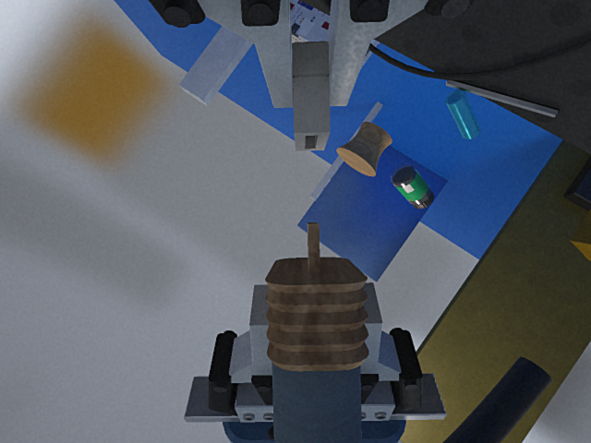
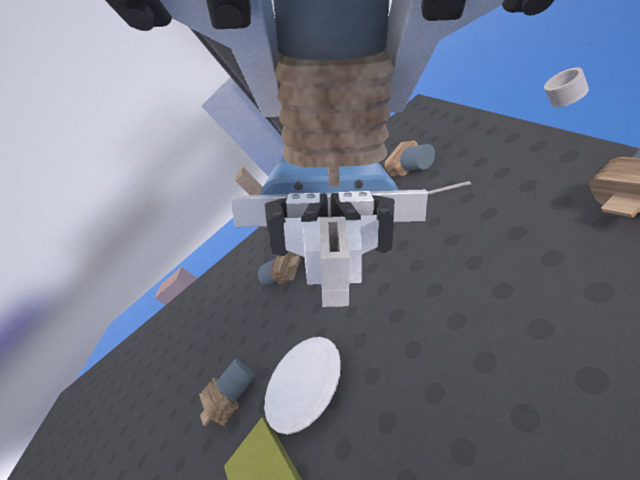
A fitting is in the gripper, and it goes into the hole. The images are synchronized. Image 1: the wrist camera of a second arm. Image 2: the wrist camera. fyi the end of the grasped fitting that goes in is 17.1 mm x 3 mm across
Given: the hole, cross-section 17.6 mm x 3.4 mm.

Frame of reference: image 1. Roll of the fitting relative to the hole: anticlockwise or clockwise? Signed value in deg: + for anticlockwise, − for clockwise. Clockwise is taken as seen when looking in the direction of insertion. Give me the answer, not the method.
0

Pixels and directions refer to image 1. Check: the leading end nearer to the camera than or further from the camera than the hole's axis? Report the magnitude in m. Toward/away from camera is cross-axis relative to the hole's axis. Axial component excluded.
0.0000 m

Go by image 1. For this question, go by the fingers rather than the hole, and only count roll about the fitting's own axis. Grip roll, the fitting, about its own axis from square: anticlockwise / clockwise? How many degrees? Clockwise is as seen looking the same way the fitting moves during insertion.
0°

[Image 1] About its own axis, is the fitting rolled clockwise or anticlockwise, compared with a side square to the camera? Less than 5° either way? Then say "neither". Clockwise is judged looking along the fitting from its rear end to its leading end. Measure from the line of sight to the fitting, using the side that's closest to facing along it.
neither
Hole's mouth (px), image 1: (310, 142)
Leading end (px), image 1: (312, 223)
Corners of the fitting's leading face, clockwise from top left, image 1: (307, 222), (316, 222), (318, 223), (308, 224)
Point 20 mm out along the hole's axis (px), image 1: (312, 209)
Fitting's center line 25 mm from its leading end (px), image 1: (314, 305)
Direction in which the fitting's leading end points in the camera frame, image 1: [-0.02, -1.00, -0.02]
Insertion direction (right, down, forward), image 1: [-0.02, -1.00, -0.02]
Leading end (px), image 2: (333, 173)
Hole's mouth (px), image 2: (333, 236)
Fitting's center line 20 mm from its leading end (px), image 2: (332, 107)
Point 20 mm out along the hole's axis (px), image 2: (333, 185)
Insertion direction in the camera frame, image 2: [0.03, 0.79, 0.61]
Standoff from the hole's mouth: 0.0241 m
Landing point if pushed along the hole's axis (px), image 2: (333, 236)
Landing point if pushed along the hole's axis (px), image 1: (310, 142)
